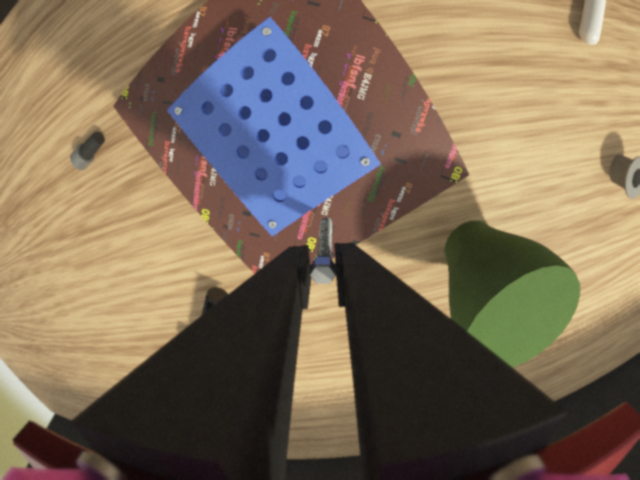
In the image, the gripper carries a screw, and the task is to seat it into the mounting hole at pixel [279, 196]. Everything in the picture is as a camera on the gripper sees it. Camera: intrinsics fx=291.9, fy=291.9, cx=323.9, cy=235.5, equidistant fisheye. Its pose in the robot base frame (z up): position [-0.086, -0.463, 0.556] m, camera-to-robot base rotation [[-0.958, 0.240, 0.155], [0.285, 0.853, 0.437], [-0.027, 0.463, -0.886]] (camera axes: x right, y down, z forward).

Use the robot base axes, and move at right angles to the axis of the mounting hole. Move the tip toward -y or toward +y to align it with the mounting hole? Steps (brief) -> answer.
Move to the right ≈ -26.2 mm, along [-0.86, 0.52, 0.00]
Move further from the camera ≈ -6.9 mm, along [0.52, 0.86, 0.00]
y: -26.2 × 0.52 + -6.9 × 0.86 = -19.6 mm
Answer: -y

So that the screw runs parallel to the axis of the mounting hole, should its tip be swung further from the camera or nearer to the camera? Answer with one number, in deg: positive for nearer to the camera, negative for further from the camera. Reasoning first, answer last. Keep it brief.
If it were straight, the screw would be seen about 25° from end-on
It's seen about 27° from end-on
Its rear end leans 27 - 25 = 2° further from the camera, so its tip points nearer to the camera
Answer: -2

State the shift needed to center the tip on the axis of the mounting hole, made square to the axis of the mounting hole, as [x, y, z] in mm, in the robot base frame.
[18.9, -19.4, 0.0]

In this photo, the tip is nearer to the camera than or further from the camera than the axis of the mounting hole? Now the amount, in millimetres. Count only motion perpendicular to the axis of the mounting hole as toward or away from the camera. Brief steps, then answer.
Tip at (326, 222), mounting hole at (279, 196)
Gap along the axis ≈ 1.8 mm
Pushed straight in, it lands at (326, 220)
Its miss has a component of 12.6 px further from the camera
Scale that way ≈ 1.83 px/mm
Offset = 12.6 / 1.83 = 6.9 mm
Answer: 6.9 mm further

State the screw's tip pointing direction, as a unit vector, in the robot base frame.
[-0.02, -0.04, -1.00]

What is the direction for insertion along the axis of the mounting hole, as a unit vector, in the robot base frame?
[0.00, 0.00, -1.00]

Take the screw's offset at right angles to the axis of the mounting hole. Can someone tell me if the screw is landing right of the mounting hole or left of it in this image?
It's landing right of it.

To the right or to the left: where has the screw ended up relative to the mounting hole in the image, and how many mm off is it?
To the right, 26.2 mm
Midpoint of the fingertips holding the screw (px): (322, 261)
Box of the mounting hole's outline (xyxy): [272, 189, 285, 202]
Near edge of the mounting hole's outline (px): (280, 190)
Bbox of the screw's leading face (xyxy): [320, 217, 332, 227]
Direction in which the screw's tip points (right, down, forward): [0.04, -0.50, 0.86]
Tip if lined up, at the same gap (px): (278, 197)
